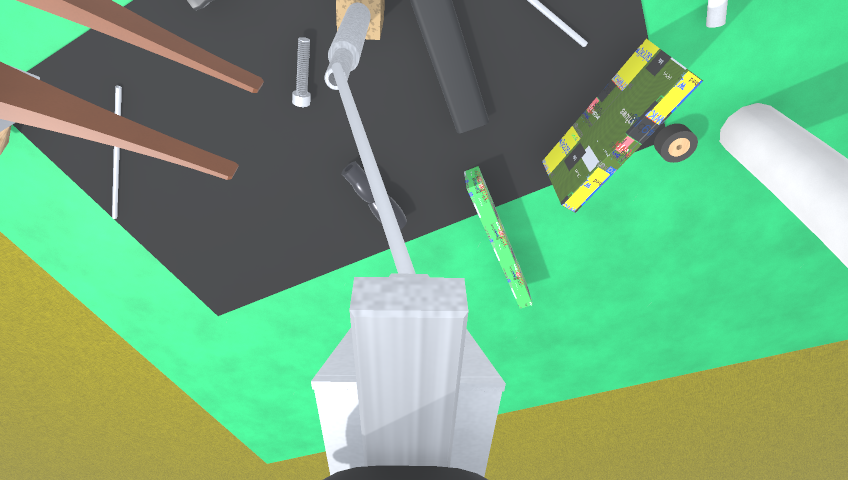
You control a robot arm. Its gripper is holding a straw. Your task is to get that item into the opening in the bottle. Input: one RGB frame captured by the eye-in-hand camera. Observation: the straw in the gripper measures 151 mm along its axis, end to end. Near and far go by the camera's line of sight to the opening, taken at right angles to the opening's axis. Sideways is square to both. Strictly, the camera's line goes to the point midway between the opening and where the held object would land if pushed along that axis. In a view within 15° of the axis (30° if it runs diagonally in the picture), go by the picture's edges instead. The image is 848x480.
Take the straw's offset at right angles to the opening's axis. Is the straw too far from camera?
No
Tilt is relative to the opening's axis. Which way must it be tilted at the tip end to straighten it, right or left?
right
